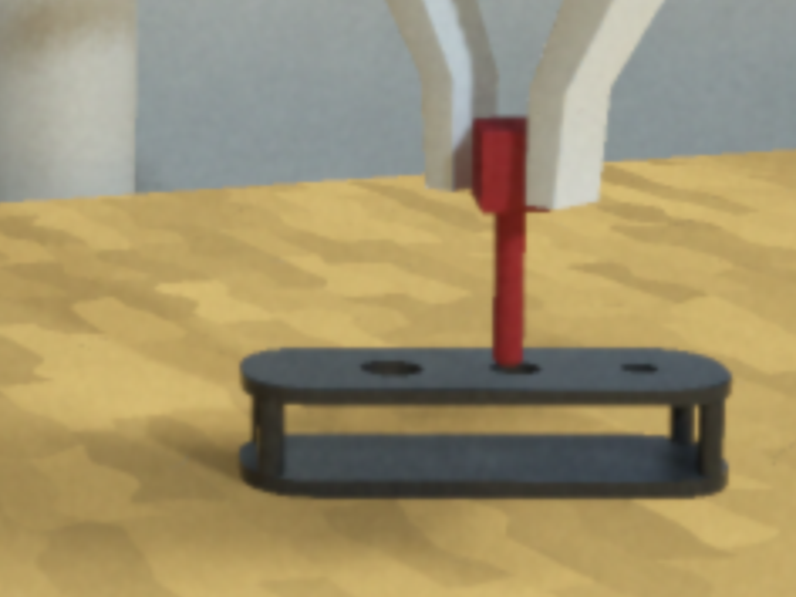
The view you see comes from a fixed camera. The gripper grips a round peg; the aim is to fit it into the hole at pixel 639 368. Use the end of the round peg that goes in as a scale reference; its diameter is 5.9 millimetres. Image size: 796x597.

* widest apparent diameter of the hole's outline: 38 px
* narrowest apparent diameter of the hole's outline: 9 px
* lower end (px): [507, 362]
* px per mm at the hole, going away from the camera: 1.2
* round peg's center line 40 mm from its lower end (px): [511, 162]
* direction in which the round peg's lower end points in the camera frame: [0.03, 0.97, 0.24]
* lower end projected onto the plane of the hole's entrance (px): [507, 377]
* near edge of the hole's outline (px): [639, 372]
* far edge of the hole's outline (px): [639, 363]
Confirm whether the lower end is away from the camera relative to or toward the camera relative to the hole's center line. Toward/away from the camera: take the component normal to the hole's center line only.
toward
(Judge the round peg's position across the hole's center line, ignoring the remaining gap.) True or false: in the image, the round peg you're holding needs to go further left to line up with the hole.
False
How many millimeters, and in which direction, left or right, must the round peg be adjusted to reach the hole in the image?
25.0 mm, right
